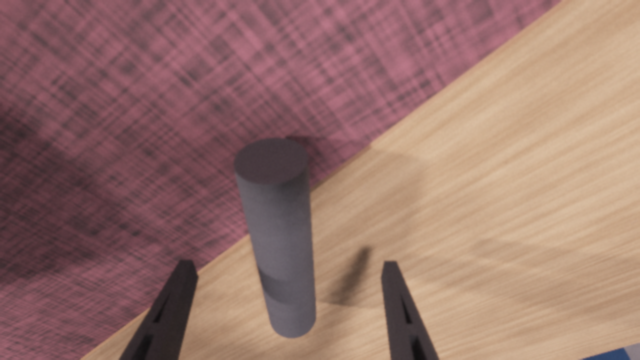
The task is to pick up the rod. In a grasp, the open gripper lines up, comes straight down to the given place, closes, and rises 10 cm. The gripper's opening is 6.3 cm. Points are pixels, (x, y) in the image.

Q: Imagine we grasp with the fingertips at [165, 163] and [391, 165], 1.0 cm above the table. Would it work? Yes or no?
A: Yes
